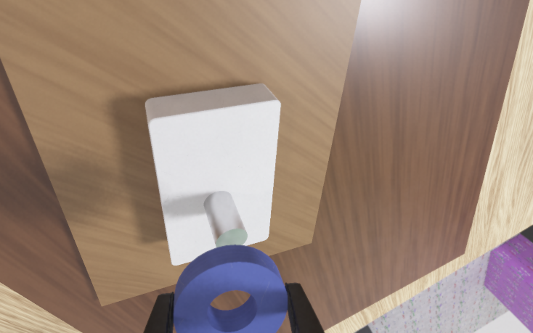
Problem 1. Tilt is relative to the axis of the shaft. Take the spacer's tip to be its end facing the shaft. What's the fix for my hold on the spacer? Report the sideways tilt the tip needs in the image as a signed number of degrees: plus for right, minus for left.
-5°

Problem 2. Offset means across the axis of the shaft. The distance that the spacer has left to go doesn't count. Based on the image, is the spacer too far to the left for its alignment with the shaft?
Yes

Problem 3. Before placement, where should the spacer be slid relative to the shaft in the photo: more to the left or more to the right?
It should be slid more to the right.

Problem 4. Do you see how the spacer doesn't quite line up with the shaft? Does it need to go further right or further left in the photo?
It needs to go further right.

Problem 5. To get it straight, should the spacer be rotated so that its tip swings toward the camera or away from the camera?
Toward the camera

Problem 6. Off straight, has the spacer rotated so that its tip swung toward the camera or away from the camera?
Away from the camera
